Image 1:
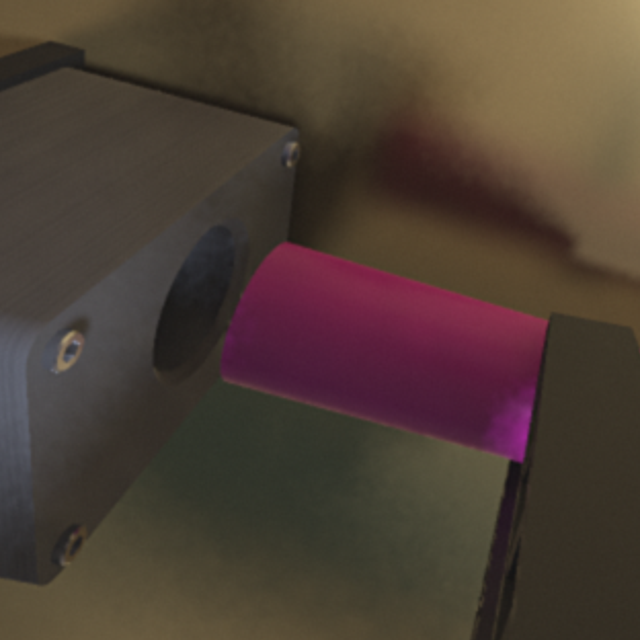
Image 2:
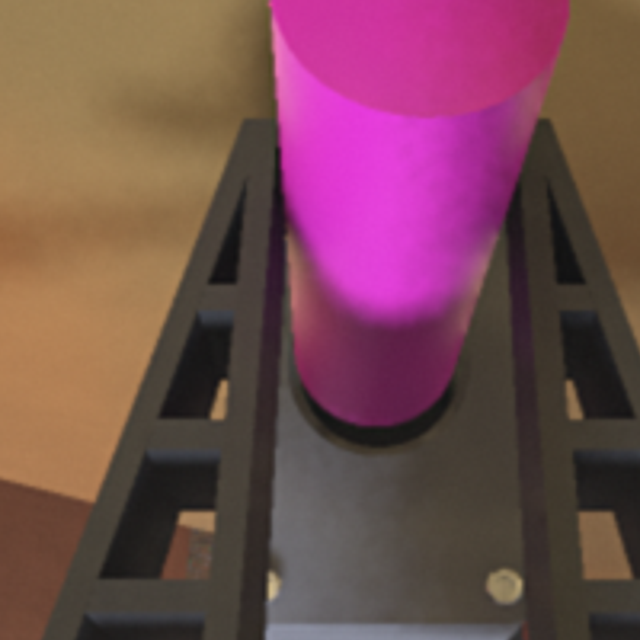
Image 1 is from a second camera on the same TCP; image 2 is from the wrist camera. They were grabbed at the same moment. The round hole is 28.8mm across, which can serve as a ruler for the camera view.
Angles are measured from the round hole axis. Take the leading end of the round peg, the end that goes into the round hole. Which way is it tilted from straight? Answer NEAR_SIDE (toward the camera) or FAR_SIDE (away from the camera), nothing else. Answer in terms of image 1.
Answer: NEAR_SIDE
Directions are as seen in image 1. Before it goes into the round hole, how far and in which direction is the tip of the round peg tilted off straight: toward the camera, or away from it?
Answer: 2° toward the camera
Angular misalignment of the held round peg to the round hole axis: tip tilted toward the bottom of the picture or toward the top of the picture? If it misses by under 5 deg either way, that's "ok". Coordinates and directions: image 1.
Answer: ok
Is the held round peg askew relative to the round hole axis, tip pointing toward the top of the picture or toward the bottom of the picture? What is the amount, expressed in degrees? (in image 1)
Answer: 3 deg up
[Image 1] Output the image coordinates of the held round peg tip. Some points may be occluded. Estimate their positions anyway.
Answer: (260, 310)
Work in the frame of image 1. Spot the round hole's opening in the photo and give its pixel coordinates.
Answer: (205, 299)
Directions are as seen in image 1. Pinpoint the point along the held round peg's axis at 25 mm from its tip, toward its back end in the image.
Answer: (386, 346)
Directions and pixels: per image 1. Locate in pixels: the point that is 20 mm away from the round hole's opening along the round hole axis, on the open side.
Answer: (310, 324)
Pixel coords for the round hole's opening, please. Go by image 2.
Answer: (379, 364)
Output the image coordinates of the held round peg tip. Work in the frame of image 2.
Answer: (375, 346)
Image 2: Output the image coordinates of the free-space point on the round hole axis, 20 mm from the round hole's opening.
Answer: (377, 326)
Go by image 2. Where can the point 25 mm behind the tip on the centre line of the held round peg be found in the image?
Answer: (382, 293)
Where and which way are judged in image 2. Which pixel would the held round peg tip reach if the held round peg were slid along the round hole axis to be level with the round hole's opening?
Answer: (376, 364)
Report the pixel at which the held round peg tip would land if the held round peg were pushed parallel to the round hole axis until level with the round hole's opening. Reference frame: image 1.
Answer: (206, 297)
